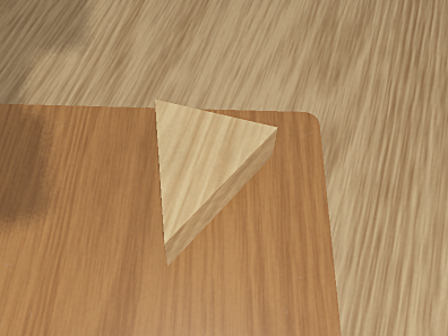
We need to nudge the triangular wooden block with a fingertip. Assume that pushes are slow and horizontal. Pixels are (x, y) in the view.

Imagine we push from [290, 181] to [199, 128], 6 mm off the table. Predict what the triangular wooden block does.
It slides, and turns counterclockwise by about 60° (seen from above).
